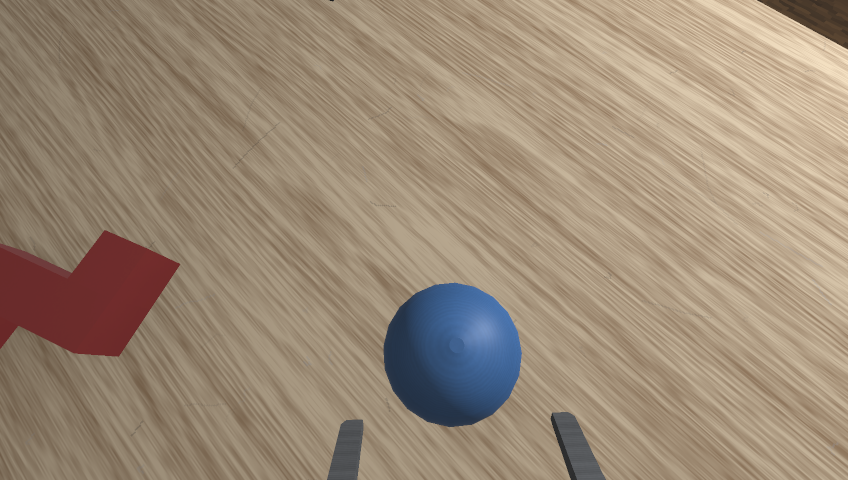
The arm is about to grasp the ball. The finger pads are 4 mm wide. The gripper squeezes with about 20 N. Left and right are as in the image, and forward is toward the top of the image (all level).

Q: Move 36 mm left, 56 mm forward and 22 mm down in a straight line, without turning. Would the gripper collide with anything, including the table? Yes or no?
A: Yes
